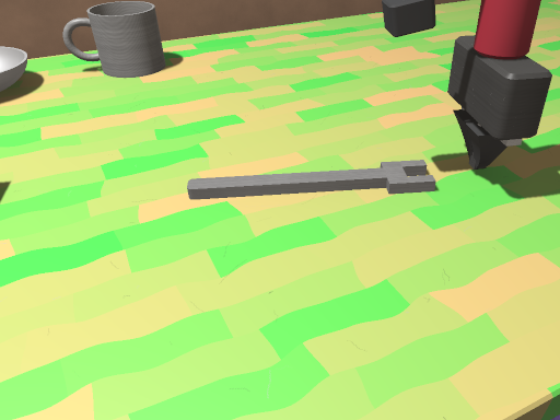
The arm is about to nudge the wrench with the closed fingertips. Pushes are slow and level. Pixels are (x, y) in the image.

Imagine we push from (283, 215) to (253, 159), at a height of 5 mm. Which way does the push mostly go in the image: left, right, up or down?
up

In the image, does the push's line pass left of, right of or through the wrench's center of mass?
Left of it

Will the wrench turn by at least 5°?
Yes
